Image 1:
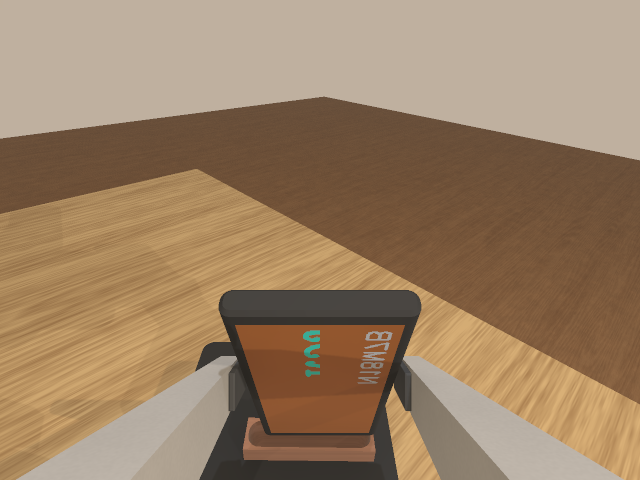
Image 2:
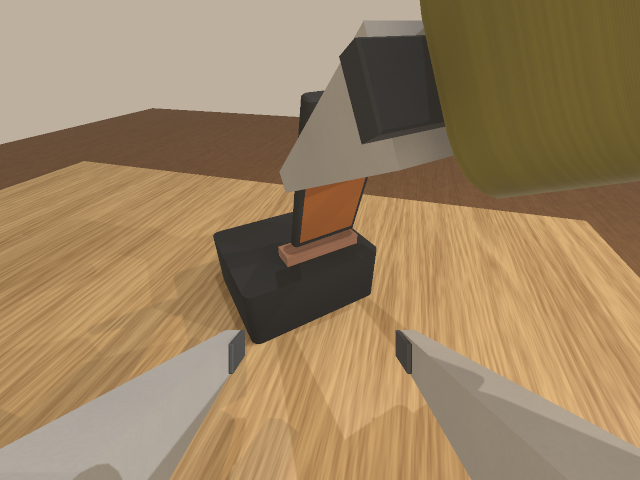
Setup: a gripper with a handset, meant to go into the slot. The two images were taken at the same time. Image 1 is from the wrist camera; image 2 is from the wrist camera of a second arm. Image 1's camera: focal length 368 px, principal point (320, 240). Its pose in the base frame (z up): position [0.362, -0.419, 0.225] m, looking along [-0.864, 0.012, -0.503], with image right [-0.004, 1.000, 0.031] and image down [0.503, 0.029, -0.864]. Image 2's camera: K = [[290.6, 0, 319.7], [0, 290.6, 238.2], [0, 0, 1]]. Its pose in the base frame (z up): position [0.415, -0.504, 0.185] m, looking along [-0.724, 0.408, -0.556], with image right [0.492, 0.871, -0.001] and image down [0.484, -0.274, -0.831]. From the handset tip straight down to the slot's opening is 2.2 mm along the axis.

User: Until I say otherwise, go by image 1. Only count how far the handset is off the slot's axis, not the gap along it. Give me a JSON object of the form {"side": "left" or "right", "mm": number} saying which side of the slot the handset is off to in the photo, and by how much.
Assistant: {"side": "right", "mm": 4}
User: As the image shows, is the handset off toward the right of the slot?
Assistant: Yes
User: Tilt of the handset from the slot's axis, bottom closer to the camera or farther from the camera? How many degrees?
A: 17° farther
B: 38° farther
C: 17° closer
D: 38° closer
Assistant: A
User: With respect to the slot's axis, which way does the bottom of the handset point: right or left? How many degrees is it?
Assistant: right, 1°
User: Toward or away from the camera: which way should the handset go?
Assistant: Toward the camera
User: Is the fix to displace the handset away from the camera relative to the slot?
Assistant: No
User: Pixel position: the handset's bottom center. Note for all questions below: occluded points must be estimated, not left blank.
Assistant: (319, 426)
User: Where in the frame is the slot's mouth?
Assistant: (309, 433)
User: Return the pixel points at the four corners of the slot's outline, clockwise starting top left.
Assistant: (251, 420), (368, 422), (371, 448), (246, 446)
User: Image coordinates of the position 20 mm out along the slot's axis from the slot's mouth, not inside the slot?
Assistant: (310, 405)
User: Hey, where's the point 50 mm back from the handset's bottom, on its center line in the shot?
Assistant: (319, 383)
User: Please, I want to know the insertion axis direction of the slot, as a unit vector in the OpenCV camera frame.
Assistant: [-0.03, 0.86, 0.50]
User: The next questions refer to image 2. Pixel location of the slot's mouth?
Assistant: (319, 240)
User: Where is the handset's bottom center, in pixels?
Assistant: (322, 234)
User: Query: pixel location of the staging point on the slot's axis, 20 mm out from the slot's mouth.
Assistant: (318, 216)
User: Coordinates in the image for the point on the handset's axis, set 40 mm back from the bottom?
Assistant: (331, 192)
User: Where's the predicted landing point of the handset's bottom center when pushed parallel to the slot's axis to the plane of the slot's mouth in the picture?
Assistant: (322, 237)
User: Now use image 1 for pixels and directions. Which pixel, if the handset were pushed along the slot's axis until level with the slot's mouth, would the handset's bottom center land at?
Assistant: (319, 429)
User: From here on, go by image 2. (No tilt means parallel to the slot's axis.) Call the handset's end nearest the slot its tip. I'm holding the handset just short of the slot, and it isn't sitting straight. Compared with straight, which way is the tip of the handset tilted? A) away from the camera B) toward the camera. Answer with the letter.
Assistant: A
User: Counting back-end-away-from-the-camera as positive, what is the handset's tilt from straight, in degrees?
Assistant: -16 degrees
